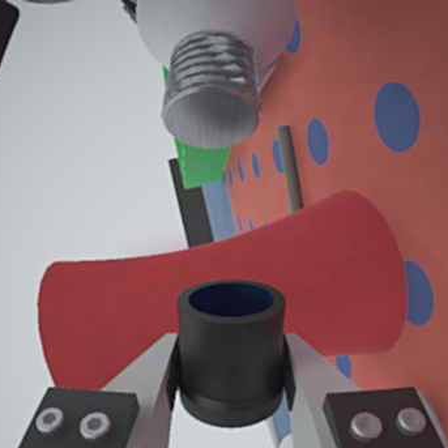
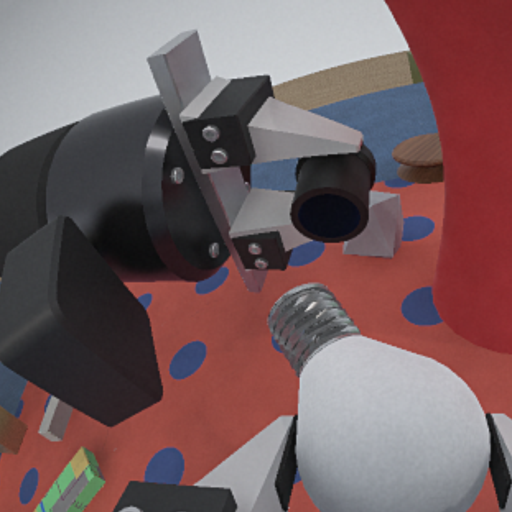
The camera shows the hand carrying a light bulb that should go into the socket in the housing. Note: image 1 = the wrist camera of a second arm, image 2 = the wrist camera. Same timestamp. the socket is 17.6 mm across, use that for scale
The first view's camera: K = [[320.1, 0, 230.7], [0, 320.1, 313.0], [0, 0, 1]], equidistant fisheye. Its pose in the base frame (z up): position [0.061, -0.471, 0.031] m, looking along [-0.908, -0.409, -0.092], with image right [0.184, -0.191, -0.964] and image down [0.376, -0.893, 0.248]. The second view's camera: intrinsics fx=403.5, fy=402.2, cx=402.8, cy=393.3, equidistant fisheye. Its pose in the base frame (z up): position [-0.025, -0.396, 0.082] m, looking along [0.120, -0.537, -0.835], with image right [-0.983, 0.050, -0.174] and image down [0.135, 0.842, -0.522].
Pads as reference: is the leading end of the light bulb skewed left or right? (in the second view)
Left

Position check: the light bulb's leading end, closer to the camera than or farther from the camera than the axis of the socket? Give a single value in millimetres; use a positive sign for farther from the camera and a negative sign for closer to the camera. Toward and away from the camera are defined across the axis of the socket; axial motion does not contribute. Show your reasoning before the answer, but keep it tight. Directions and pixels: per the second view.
The second view: leading end at (299, 308), socket at (329, 217)
The first view: leading end at (210, 122), socket at (231, 297)
Let g be the gap along the axis, d the offset away from the second view's camera, and s the offset to the right in the second view
s ≈ -4.4 mm
In the second view it looks 21.5 mm out along the axis: 0.69 g + 0.72 d + 0.02 s = 21.5
In the first view it looks 29.5 mm out along the axis: 0.92 g - 0.1 d + 0.39 s = 29.5
Solving: g = 33.7 mm, d = -2.3 mm
So: -2.3

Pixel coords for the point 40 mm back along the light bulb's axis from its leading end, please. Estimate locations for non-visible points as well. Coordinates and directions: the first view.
(216, 10)

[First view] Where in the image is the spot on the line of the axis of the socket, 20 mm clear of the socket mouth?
(231, 198)

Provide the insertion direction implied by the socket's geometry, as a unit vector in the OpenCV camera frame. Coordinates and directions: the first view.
[0.00, 0.90, 0.44]

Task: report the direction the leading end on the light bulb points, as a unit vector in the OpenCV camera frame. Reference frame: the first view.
[0.00, 0.99, -0.12]

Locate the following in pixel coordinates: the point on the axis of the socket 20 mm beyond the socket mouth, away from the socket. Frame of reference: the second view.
(322, 270)

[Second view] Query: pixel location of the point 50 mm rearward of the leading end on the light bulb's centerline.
(426, 495)

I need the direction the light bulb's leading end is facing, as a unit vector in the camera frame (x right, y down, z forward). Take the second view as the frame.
[-0.56, -0.77, 0.29]

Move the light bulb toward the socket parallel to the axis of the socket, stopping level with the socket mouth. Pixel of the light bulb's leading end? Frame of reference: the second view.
(314, 209)

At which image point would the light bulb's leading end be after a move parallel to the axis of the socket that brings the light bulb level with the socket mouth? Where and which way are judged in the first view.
(213, 305)
